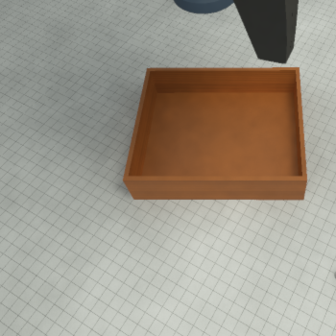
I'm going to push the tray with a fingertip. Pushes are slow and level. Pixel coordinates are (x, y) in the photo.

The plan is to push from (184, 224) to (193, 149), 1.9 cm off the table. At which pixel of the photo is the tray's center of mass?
(221, 134)

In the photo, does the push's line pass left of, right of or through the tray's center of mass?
Left of it

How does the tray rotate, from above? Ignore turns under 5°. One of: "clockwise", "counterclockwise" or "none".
clockwise
